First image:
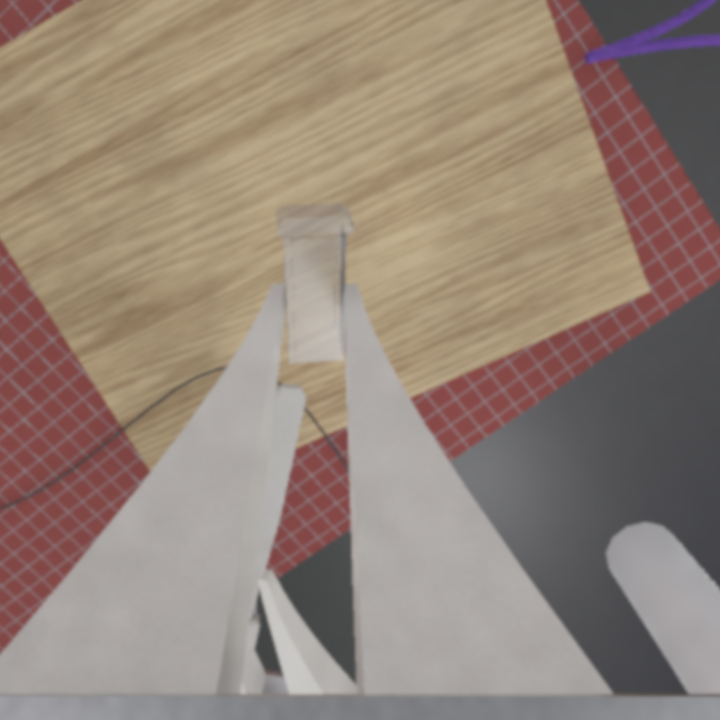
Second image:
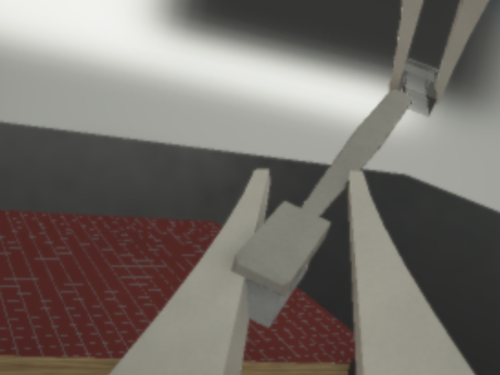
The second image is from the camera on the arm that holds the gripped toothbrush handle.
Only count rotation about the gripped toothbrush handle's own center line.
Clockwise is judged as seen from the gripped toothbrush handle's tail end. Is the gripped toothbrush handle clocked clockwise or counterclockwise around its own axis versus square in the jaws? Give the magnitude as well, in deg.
Clockwise, 18 degrees
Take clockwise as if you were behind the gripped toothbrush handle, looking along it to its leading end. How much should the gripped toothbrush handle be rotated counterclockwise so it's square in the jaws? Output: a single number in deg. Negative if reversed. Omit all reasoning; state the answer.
18
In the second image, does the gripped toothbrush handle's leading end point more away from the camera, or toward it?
Away
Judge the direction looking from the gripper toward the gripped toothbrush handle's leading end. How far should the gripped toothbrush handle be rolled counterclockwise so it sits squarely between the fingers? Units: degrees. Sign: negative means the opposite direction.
18
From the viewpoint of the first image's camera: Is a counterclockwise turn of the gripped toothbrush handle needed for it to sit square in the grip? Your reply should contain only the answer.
No
